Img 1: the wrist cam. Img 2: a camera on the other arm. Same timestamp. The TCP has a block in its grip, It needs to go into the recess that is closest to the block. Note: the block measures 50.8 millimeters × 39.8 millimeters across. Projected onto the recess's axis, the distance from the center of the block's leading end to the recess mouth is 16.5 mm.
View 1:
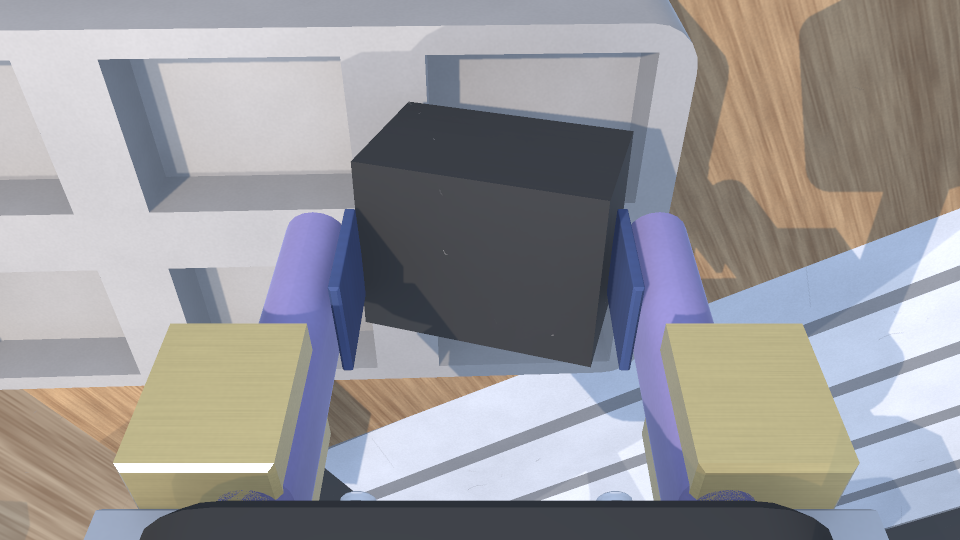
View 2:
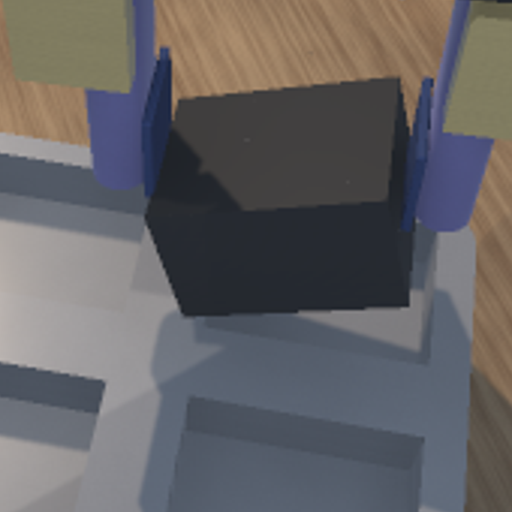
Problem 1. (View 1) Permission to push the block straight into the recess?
Not yet. Swing the block's tail end 18 degrees to the right and 10 degrees away from the viewer, pivoting on its leading end. Shift the block 7.7 mm to the right and 4.9 mm toward the viewer. Then push it straight in.

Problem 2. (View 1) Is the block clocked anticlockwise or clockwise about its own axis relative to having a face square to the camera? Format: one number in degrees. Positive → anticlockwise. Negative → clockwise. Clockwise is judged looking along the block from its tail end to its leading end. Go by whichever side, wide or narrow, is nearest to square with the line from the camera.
23
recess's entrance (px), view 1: [538, 134]
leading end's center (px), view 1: [514, 195]
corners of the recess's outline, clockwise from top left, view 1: [424, 55], [659, 52], [635, 202], [431, 207]
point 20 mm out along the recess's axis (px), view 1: [546, 181]
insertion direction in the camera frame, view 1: [-0.05, -0.66, 0.75]
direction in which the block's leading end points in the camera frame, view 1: [0.28, -0.54, 0.79]
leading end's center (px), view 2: [303, 248]
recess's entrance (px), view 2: [325, 274]
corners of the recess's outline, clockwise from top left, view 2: [230, 191], [439, 225], [429, 366], [203, 326]
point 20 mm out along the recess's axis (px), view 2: [337, 223]
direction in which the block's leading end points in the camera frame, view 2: [0.26, 0.69, 0.67]
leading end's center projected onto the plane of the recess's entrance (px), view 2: [294, 289]
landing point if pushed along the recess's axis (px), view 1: [509, 156]
